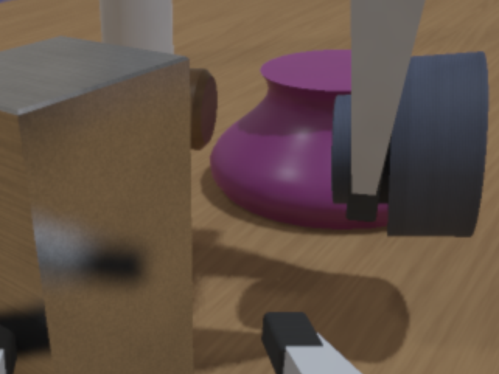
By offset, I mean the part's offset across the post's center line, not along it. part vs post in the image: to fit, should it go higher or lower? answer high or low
high
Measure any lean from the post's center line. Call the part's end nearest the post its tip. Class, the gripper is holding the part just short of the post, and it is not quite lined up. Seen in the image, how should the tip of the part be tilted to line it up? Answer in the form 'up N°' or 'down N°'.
up 5°
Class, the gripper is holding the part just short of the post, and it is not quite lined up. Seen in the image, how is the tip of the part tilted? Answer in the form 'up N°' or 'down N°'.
down 5°
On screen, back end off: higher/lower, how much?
Higher, 5°
